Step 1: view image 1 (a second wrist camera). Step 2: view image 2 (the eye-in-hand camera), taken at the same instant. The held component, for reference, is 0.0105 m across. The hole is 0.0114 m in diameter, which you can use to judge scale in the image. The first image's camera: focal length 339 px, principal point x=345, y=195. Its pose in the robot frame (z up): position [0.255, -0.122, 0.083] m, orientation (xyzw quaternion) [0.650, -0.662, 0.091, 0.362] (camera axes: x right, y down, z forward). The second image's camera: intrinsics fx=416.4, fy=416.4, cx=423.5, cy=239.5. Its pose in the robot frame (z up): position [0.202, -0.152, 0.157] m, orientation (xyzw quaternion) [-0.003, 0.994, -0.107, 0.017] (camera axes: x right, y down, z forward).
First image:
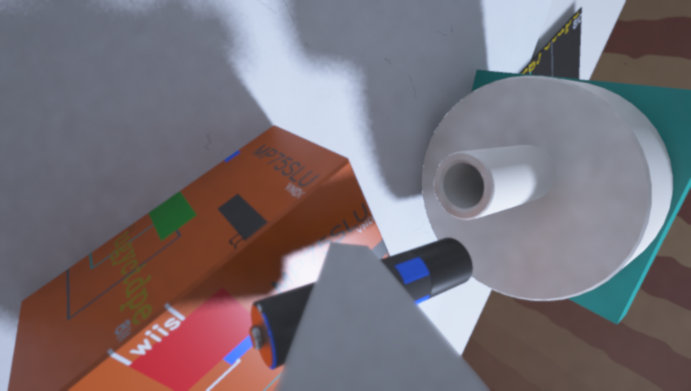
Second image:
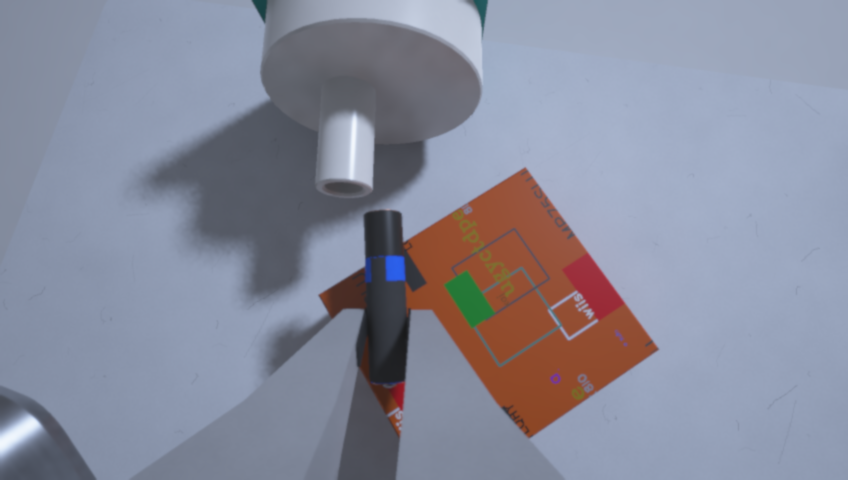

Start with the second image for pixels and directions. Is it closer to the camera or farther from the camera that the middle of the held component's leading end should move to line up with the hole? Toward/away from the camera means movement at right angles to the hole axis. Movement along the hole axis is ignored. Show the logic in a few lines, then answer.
The second image: leading end at x=382, y=213, hole at x=343, y=189
The first image: leading end at x=454, y=260, hole at x=460, y=186
Let g be the gap along the axis, d the offset away from the second image's camera, and s the offset to the right in the second image
s ≈ 11.2 mm
In the second image it looks 5.6 mm out along the axis: 0.95 g + 0.32 d - 0.01 s = 5.6
In the first image it looks 15.7 mm across the axis (down is positive): -0.65 d + 0.76 s = 15.7
Solving: g = 9.7 mm, d = -11.1 mm
Final answer: farther
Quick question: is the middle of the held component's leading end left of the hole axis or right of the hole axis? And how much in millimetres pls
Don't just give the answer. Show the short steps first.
Leading end at x=382, y=213, hole at x=343, y=189
Gap along the axis ≈ 9.8 mm
Pushed straight in, it lands at x=383, y=179
Its miss has a component of 39.4 px right
Scale that way ≈ 3.52 px/mm
Offset = 39.4 / 3.52 = 11.2 mm
Final answer: 11.2 mm right
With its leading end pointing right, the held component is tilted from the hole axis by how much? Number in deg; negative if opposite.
-4
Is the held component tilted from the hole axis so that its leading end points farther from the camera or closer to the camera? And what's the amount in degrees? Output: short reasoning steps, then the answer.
If it were straight, the held component would be seen about 74° from end-on
It's seen about 78° from end-on
Its tail end leans 78 - 74 = 4° farther from the camera, so its leading end points closer to the camera
Final answer: 4 deg closer
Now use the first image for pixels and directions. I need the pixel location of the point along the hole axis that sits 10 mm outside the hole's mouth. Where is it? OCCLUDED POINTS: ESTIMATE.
x=434, y=191
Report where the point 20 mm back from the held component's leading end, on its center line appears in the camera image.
x=382, y=288
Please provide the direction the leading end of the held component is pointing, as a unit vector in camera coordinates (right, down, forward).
[0.84, -0.17, 0.51]
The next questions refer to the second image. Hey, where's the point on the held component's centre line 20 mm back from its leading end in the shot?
x=385, y=287
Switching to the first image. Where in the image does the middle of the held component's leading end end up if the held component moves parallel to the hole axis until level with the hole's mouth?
x=479, y=249
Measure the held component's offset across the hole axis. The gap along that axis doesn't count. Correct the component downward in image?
No
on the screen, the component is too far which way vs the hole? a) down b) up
a
